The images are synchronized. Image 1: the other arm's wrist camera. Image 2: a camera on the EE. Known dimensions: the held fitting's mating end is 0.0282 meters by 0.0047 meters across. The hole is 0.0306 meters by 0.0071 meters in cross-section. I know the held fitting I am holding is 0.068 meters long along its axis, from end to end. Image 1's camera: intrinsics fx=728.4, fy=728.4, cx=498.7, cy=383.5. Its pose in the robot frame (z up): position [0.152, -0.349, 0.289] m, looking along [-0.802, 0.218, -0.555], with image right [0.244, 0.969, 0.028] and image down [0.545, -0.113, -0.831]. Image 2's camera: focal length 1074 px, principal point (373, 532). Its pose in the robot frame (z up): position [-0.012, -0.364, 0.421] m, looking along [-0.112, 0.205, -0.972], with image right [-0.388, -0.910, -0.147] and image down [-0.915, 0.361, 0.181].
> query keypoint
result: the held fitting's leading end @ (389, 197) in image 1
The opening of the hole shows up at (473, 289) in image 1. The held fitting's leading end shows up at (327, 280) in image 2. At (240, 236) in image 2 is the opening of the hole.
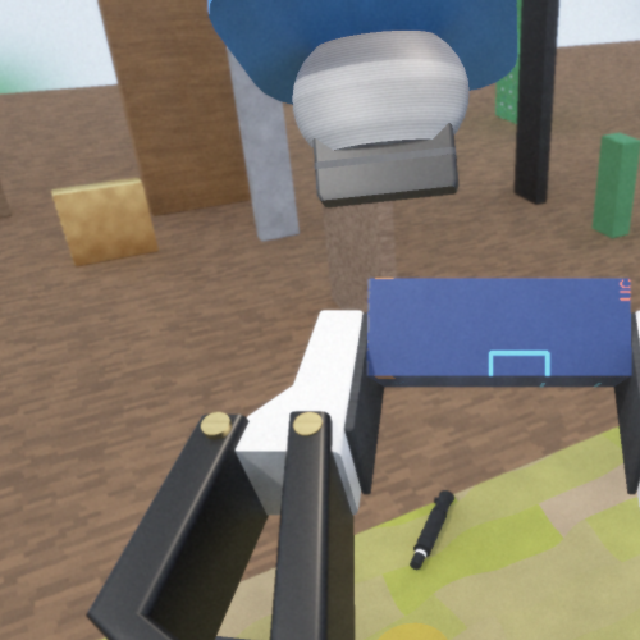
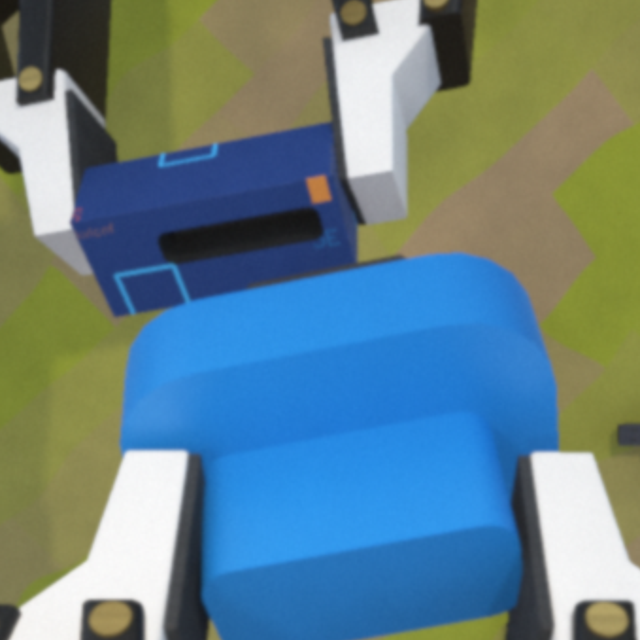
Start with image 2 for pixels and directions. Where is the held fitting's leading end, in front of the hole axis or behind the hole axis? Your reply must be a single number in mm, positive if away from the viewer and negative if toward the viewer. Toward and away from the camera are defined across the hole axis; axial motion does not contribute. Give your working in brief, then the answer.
Image 2: tip at (327, 280), hole at (240, 236)
Image 1: tip at (389, 197), hole at (473, 289)
Let g be the gap along the axis, d the offset away from image 2's camera, and s the offset to the right in image 2
s ≈ 15.8 mm
In image 2 it looks 4.6 mm out along the axis: 0.57 g + 0.82 d - 0.06 s = 4.6
In image 1 it looks 18.1 mm out along the axis: 0.97 g - 0.21 d - 0.08 s = 18.1
Solving: g = 18.6 mm, d = -6.2 mm
Answer: -6.2

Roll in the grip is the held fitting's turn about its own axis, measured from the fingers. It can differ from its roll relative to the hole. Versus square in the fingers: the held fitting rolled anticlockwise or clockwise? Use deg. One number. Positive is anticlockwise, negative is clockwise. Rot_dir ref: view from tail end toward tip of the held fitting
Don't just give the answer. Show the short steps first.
Across its tip, its midline runs from (249, 295) to (405, 264)
Square in the fingers, that would run from (247, 284) to (406, 276)
So it's rolled about 10° anticlockwise
Answer: 10

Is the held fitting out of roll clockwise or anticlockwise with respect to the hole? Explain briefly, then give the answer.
Across its tip, its midline runs from (249, 295) to (405, 264)
Matched to the hole, that would run from (250, 297) to (404, 262)
So it's rolled about 2° clockwise
Answer: clockwise

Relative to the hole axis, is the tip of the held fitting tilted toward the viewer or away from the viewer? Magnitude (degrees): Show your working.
Tip at (327, 280)
50 mm back along its center line: (353, 493)
If it were straight, that would be at (319, 500)
The difference has a component of 8.2 px toward the viewer
At about 4.94 px/mm, that's 8.2 / 4.94 = 1.7 mm
Its tail end leans asin(1.7 / 50) = 2° that way, so its tip points away from the viewer
Answer: away, 2°

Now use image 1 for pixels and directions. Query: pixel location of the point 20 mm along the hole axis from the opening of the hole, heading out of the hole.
(473, 191)

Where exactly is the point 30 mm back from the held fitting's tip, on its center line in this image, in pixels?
(377, 55)

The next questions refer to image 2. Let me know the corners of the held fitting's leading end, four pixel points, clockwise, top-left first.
(246, 284), (403, 253), (407, 275), (252, 305)

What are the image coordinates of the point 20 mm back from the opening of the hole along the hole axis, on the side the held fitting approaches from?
(231, 304)

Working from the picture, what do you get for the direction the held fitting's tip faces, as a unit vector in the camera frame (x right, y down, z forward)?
[-0.10, -0.74, 0.66]

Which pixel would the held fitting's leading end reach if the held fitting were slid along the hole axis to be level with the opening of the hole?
(329, 217)

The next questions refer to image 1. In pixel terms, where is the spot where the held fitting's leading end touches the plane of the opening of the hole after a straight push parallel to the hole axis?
(387, 288)
